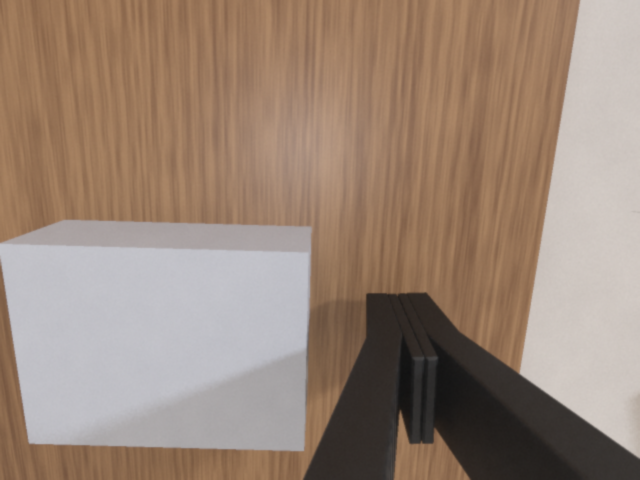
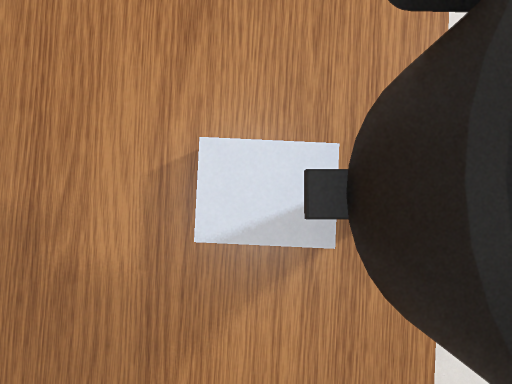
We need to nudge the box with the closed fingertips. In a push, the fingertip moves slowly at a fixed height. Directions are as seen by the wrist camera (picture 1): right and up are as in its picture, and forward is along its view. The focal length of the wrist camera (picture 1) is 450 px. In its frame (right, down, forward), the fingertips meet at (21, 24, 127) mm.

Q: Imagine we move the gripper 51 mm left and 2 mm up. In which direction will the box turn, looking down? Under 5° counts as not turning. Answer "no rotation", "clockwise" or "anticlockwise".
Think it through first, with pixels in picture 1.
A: The push goes from (395, 326) to (213, 319).
In picture 1, it goes mostly left.
The center of mass is at (177, 329). Projected to the push's height, it's at (183, 320).
The push's line passes through the center of mass.
Pushing left, through the center of mass, slides it with almost no turn.
Answer: no rotation

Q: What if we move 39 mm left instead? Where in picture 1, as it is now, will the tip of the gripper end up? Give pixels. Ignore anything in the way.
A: (258, 326)

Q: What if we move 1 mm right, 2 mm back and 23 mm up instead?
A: (399, 243)
